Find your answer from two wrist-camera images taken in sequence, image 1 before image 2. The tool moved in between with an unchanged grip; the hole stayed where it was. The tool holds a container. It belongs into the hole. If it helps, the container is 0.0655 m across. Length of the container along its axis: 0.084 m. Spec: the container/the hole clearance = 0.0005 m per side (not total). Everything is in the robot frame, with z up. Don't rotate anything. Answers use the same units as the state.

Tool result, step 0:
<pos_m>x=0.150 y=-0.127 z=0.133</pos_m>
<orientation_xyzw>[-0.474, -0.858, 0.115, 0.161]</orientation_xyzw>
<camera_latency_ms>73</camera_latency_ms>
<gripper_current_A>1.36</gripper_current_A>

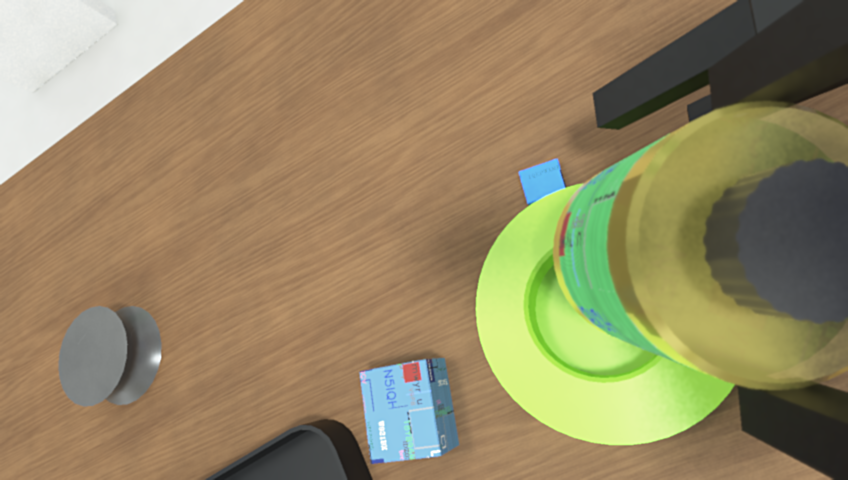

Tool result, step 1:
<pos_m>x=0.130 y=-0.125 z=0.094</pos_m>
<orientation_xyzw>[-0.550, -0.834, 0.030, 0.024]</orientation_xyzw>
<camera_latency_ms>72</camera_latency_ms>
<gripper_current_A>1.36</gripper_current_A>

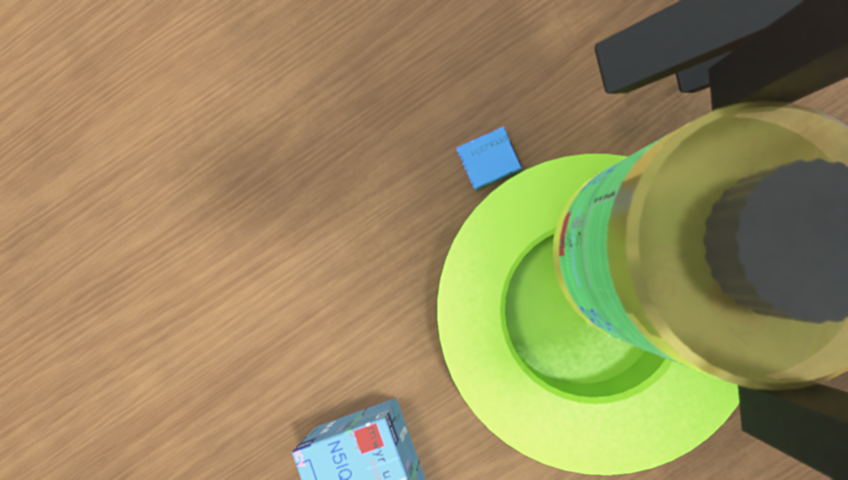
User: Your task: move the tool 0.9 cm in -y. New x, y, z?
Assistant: x=0.130 y=-0.134 z=0.094
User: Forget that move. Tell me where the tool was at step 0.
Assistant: x=0.150 y=-0.127 z=0.133
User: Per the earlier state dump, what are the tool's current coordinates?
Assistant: x=0.130 y=-0.125 z=0.094
